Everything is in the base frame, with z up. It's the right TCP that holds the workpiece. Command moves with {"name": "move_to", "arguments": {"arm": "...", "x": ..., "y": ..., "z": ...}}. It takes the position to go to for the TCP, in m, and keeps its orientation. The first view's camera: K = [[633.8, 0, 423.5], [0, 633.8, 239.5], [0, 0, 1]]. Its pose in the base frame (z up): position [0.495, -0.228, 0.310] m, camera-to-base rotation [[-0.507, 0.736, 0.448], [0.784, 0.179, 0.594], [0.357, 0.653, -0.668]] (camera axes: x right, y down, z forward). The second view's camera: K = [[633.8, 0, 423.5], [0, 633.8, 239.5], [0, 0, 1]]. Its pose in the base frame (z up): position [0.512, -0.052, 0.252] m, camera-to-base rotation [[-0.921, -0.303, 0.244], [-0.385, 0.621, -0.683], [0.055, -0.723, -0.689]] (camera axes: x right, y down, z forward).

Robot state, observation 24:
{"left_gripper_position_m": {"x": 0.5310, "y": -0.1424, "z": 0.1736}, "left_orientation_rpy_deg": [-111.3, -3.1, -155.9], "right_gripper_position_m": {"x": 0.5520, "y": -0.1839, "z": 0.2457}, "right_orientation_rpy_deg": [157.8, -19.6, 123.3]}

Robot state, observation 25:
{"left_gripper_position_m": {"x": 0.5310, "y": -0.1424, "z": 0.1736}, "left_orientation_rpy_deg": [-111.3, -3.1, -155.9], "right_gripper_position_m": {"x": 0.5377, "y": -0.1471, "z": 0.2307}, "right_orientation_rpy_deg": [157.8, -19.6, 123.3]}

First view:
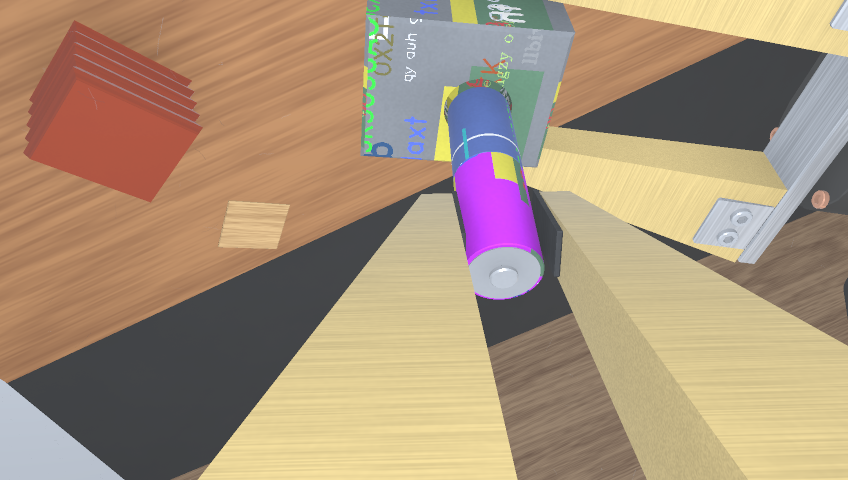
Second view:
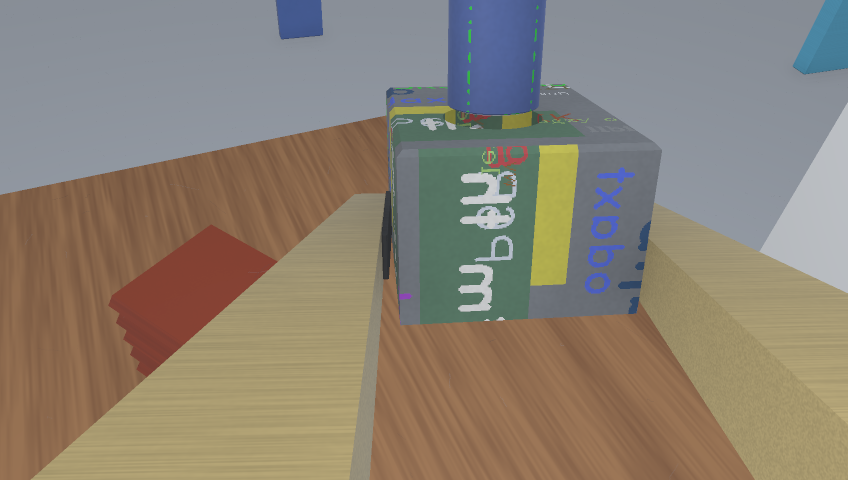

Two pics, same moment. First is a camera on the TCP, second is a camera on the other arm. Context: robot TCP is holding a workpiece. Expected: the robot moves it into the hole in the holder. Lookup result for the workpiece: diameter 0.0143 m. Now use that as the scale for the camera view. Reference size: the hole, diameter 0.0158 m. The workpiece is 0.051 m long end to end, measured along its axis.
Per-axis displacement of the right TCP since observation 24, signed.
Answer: {"x": -0.0143, "y": 0.0368, "z": -0.0150}
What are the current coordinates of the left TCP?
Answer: {"x": 0.5310, "y": -0.1424, "z": 0.1736}
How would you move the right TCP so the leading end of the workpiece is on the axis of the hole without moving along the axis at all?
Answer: {"name": "move_to", "arguments": {"arm": "right", "x": 0.5377, "y": -0.1471, "z": 0.2307}}
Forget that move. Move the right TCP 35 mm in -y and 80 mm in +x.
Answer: {"name": "move_to", "arguments": {"arm": "right", "x": 0.6177, "y": -0.1821, "z": 0.2307}}
